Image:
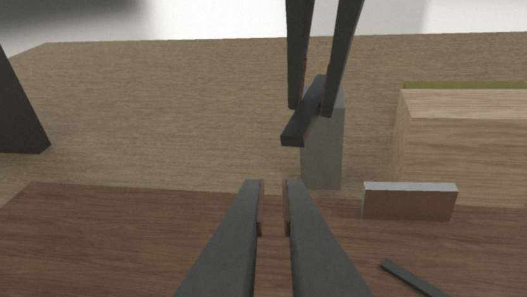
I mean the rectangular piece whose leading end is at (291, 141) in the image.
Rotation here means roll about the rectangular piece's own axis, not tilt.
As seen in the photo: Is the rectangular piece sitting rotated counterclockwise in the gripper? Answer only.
yes

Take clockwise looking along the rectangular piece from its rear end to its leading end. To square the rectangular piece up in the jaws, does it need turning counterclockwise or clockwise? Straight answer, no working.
counterclockwise

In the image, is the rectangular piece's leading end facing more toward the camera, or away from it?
toward

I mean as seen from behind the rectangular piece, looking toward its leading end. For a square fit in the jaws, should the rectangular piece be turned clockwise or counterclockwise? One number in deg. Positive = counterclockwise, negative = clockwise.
12.0

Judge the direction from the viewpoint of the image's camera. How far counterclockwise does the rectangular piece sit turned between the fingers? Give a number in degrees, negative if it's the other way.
12.0
